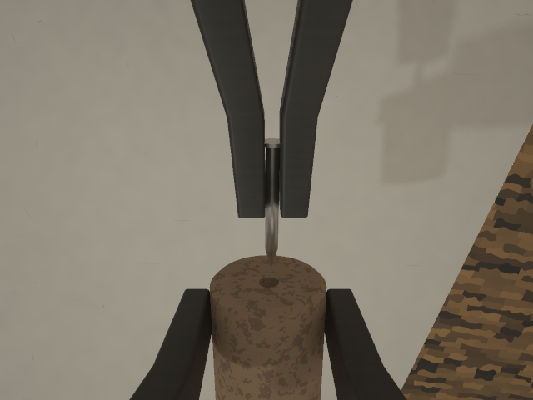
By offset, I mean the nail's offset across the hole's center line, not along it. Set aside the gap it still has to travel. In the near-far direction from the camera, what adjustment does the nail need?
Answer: Move it nearer the camera.
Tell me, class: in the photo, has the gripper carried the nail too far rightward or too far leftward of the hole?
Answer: It has carried it too far rightward.
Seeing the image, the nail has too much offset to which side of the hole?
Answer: The right
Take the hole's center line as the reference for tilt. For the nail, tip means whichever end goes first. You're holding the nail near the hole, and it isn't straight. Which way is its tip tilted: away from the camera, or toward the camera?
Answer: away
